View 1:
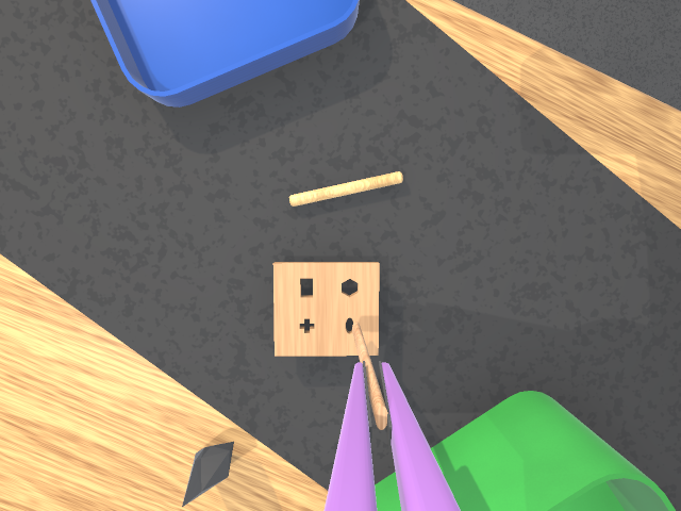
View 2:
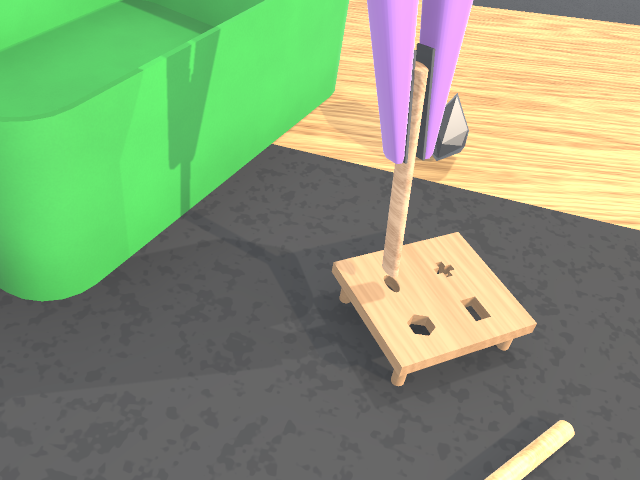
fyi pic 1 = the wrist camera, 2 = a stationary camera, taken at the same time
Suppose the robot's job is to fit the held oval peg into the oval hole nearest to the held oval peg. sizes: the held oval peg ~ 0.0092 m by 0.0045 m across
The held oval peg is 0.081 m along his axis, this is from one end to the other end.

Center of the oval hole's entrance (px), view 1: (349, 326)
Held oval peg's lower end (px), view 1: (356, 329)
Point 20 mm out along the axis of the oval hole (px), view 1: (351, 336)
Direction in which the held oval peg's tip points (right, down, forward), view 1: [-0.06, -0.18, 0.98]
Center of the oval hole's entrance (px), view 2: (391, 283)
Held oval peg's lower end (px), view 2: (390, 269)
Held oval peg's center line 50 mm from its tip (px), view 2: (405, 154)
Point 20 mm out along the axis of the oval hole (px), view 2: (402, 245)
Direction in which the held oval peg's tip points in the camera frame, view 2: [-0.04, 0.78, 0.62]
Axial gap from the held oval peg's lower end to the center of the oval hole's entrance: 9.0 mm
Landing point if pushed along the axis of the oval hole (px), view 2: (385, 286)
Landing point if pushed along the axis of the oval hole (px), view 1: (355, 324)
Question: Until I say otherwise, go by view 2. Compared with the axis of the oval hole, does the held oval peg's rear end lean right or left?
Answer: Left
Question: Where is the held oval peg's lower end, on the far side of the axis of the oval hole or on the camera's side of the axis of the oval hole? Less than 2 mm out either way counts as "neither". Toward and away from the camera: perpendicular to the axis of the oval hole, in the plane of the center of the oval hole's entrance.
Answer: Camera's side
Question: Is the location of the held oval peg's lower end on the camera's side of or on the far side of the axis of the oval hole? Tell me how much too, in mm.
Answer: Camera's side, 2.6 mm
